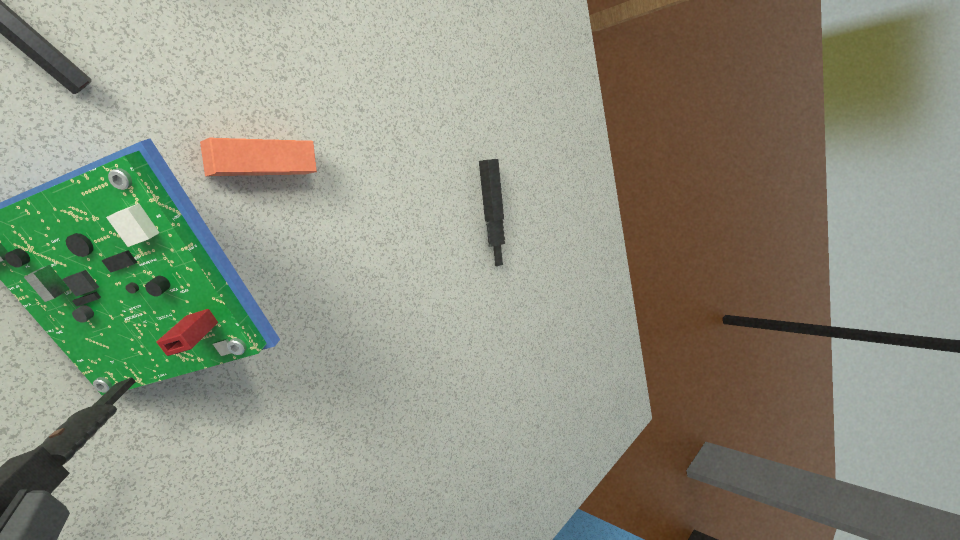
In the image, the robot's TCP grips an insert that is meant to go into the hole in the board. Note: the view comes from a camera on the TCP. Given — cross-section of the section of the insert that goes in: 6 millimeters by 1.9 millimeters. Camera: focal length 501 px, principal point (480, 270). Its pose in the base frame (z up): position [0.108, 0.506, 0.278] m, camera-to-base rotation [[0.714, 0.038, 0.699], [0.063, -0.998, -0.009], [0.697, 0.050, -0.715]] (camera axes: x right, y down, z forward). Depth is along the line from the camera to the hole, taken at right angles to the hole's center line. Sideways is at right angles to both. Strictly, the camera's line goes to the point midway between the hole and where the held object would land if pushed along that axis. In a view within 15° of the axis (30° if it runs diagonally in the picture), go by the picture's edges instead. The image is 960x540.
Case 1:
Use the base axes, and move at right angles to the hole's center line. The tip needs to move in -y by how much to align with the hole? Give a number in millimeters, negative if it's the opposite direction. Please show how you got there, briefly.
Move down in the image ≈ 1.5 mm, along [0.69, -0.66, 0.28]
Move away from the camera ≈ -4.2 mm, along [-0.26, -0.59, -0.76]
y: 1.5 × -0.66 + -4.2 × -0.59 = 1.5 mm
Final answer: -1.5

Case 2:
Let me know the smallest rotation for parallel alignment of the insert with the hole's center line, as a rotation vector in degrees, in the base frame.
[4, -5, 0]

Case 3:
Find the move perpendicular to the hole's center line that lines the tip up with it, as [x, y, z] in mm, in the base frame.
[2.1, 1.5, 3.6]

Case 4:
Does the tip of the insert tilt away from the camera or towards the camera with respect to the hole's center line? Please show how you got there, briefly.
Tip at (126, 382)
30 mm back along its center line: (46, 459)
If it were straight, that would be at (37, 463)
The difference has a component of 7.8 px towards the camera
At about 2.43 px/mm, that's 7.8 / 2.43 = 3.2 mm
Its rear end leans asin(3.2 / 30) = 6° that way, so its tip points away from the camera
Final answer: away

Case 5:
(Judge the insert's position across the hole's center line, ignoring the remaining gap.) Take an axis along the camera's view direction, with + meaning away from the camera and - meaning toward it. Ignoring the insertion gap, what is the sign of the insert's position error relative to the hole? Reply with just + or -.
+

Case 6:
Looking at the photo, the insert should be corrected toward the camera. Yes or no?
Yes

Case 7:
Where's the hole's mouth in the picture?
(173, 345)

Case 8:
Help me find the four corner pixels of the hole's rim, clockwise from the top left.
(163, 345), (178, 340), (183, 346), (167, 351)

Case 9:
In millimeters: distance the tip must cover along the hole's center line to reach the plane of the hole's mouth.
16.3 mm

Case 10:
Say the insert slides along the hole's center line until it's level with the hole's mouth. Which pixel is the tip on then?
(162, 349)

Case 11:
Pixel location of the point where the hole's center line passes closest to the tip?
(137, 378)
